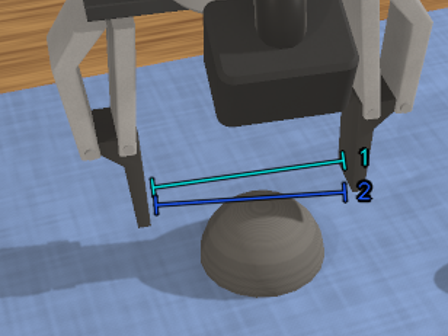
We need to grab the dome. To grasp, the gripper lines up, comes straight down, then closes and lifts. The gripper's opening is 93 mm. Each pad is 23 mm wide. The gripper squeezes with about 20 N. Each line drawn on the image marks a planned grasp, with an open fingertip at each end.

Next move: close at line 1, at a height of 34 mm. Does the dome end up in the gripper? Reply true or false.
false
